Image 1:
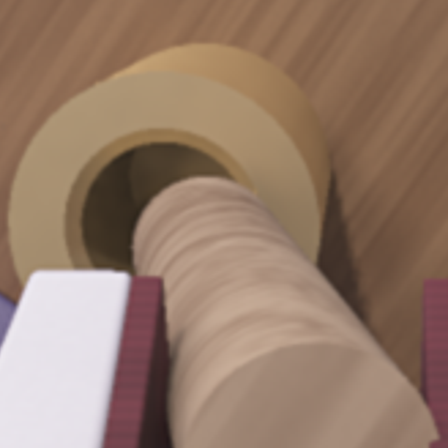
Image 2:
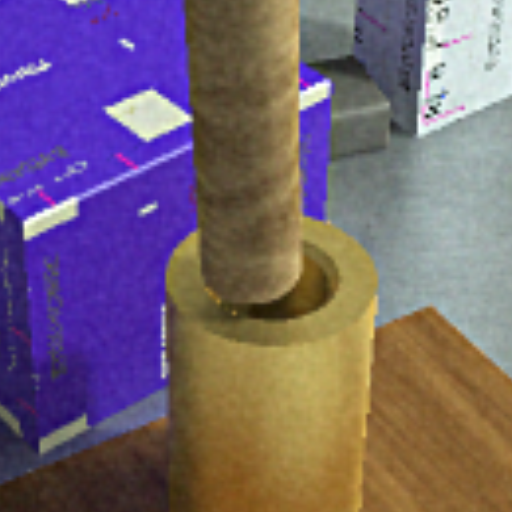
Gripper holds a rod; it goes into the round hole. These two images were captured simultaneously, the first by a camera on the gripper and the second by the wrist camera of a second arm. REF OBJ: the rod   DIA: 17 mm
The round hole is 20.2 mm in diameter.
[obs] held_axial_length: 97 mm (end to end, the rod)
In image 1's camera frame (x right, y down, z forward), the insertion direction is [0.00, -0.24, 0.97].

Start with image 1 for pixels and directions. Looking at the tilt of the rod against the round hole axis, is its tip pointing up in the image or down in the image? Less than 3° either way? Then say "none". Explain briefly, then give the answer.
Tip at [207, 251]
50 mm back along its center line: [247, 333]
If it were straight, that would be at [160, 341]
The difference has a component of 7.0 px up in the image
At about 10.96 px/mm, that's 7.0 / 10.96 = 0.6 mm
Its back end leans asin(0.6 / 50) = 1° that way, so its tip points down in the image
=> none

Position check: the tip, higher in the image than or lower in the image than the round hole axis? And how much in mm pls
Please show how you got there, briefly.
Tip at [207, 251], round hole at [164, 228]
Gap along the axis ≈ 5.7 mm
Pushed straight in, it lands at [211, 243]
Its miss has a component of 14.5 px down in the image
Scale that way ≈ 8.41 px/mm
Offset = 14.5 / 8.41 = 1.7 mm
=> lower, 1.7 mm

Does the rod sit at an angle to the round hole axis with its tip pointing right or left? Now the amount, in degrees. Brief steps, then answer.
Tip at [207, 251]
50 mm back along its center line: [247, 333]
If it were straight, that would be at [160, 341]
The difference has a component of 86.3 px right
At about 11.19 px/mm, that's 86.3 / 11.19 = 7.7 mm
Its back end leans asin(7.7 / 50) = 9° that way, so its tip points left
=> left, 9°
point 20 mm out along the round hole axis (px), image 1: [144, 256]
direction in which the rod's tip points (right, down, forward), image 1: [-0.16, -0.22, 0.96]
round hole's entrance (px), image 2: [271, 276]
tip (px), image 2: [250, 266]
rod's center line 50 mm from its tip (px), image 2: [242, 42]
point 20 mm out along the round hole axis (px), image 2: [274, 183]
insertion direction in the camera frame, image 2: [-0.04, 0.81, 0.58]
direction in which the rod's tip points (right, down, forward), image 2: [0.00, 0.72, 0.70]
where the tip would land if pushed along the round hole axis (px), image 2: [250, 292]

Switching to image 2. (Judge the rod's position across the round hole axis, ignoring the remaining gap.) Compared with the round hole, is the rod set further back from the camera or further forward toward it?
Further forward

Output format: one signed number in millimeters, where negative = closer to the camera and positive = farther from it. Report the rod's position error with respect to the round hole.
-4.6
